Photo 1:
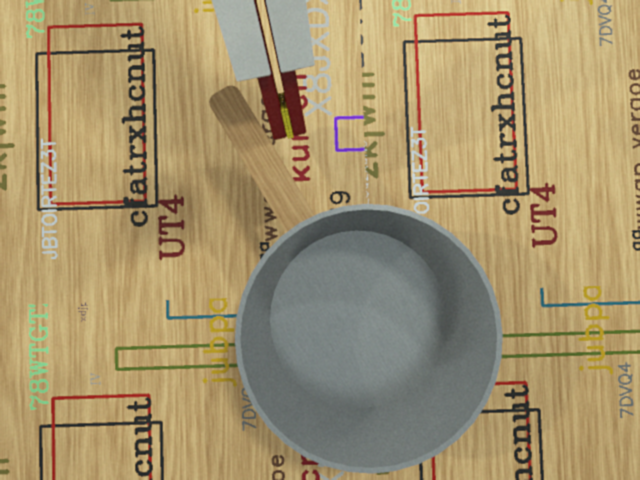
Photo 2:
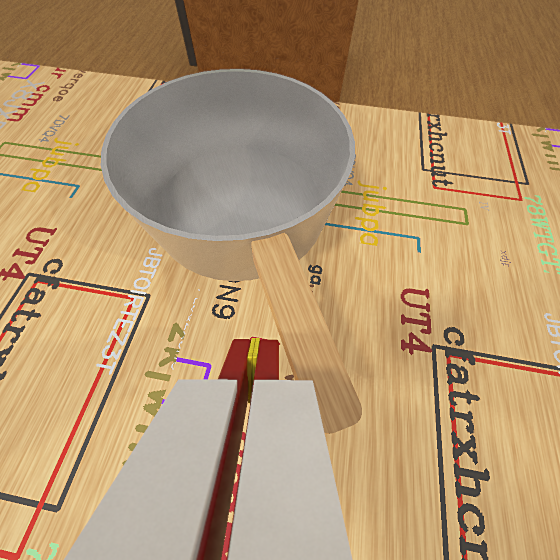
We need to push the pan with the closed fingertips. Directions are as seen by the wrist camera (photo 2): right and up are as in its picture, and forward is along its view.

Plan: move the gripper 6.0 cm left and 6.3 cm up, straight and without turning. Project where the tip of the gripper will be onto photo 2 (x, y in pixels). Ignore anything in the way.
[135, 230]

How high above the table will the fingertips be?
8.2 cm

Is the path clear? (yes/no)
yes

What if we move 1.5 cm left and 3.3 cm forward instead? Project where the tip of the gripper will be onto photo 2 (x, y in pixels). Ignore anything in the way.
[236, 343]

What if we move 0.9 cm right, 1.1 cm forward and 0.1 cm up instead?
[274, 351]
